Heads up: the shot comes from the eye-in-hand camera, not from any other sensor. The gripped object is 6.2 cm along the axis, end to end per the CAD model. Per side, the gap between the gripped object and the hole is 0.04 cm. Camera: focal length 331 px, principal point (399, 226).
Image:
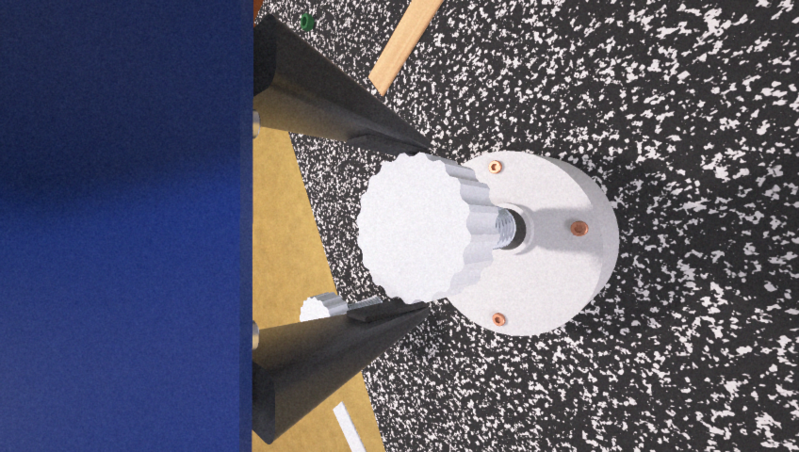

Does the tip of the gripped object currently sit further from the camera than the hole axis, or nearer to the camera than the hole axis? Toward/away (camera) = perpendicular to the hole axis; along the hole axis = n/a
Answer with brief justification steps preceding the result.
Tip at (495, 227), hole at (505, 229)
Gap along the axis ≈ 14.3 mm
Pushed straight in, it lands at (509, 224)
Its miss has a component of 5.1 px nearer to the camera
Scale that way ≈ 1.94 px/mm
Offset = 5.1 / 1.94 = 2.6 mm
Answer: nearer
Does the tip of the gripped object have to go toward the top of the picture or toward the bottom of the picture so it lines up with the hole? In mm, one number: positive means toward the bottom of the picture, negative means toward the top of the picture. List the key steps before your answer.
Tip at (495, 227), hole at (505, 229)
Gap along the axis ≈ 14.3 mm
Pushed straight in, it lands at (509, 224)
Its miss has a component of 3.4 px toward the top of the picture
Scale that way ≈ 2.05 px/mm
Offset = 3.4 / 2.05 = 1.7 mm
Answer: 1.7
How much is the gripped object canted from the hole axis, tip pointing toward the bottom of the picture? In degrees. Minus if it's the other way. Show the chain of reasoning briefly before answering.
Tip at (495, 227)
50 mm back along its center line: (427, 227)
If it were straight, that would be at (428, 240)
The difference has a component of 12.7 px toward the top of the picture
At about 2.91 px/mm, that's 12.7 / 2.91 = 4.4 mm
Its tail end leans asin(4.4 / 50) = 5° that way, so its tip points toward the bottom of the picture
Answer: 5
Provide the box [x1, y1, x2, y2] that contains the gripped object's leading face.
[478, 207, 515, 247]
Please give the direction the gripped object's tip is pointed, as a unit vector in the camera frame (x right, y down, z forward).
[0.68, 0.00, 0.73]
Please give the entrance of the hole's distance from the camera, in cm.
17.1 cm
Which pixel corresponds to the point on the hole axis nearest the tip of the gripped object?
(491, 232)
